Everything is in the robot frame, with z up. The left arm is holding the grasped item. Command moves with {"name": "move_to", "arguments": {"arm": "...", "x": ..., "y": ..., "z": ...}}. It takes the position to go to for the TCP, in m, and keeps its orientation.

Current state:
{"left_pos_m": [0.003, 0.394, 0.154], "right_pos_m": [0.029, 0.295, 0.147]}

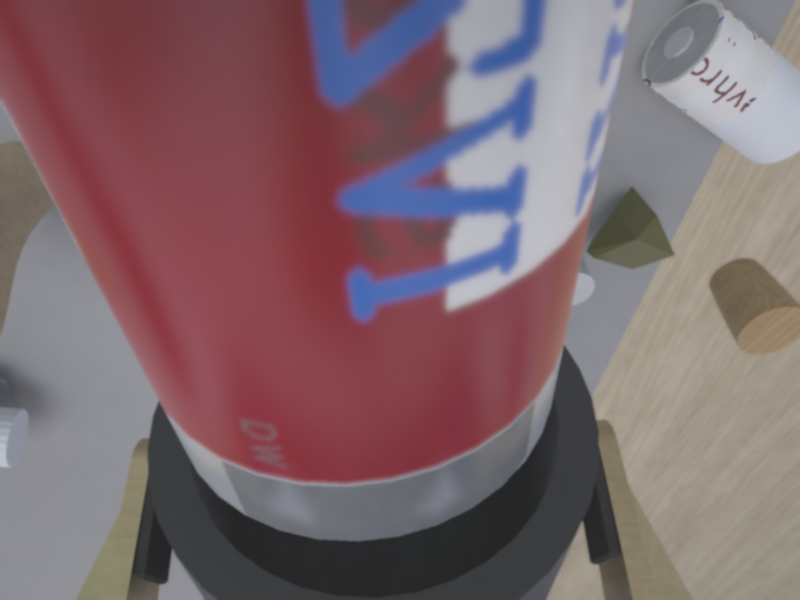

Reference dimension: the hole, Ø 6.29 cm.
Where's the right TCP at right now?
[0.029, 0.295, 0.147]
